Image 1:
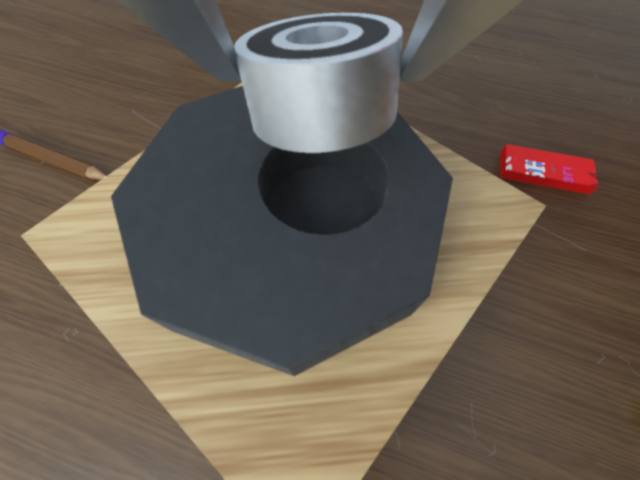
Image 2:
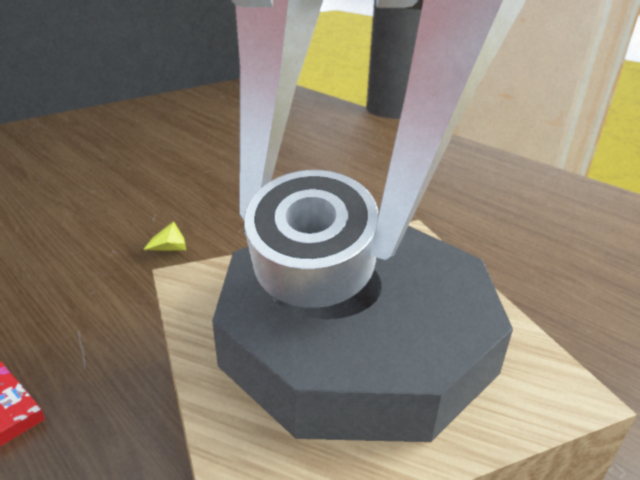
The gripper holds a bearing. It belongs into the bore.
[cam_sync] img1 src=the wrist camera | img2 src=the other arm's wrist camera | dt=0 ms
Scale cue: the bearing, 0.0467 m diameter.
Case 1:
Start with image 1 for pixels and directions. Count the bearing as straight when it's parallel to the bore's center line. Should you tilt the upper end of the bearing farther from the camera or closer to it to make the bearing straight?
closer
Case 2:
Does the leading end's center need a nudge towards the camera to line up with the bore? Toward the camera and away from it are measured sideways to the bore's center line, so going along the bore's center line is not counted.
yes
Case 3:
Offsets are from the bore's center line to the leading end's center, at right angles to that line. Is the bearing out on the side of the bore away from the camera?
Yes
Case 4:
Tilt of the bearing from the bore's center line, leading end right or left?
right
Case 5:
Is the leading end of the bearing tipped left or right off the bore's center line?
right
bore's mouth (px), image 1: (324, 176)
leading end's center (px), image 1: (323, 114)
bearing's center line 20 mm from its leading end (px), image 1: (318, 46)
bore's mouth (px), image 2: (324, 282)
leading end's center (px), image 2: (314, 256)
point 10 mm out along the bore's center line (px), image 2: (325, 262)
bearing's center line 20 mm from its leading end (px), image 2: (311, 220)
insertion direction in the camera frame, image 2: [-0.03, 0.84, 0.53]
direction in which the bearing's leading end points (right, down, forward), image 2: [0.03, 0.64, 0.77]
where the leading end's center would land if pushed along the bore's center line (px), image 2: (313, 296)
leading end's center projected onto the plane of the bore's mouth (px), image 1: (323, 153)
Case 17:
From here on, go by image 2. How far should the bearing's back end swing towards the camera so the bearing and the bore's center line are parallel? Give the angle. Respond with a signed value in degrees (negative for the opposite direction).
-18.0
